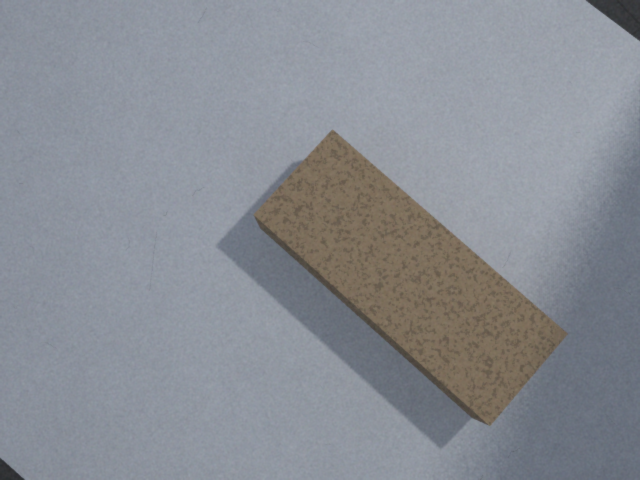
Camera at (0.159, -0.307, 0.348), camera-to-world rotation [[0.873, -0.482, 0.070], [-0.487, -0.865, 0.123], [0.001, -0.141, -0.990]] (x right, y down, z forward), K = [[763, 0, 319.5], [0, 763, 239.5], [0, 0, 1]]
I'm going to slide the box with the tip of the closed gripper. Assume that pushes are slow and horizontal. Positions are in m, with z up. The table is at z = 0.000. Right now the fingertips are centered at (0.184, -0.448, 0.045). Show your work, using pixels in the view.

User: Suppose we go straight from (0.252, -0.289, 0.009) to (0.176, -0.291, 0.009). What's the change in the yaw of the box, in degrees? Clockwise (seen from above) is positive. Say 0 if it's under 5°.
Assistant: Center of mass: (404, 277)
Path: (480, 212) to (335, 299)
Looking along the push, its line passes 0.008 m right of the center of mass.
Pushing on the right turns it counterclockwise.
Answer: -24
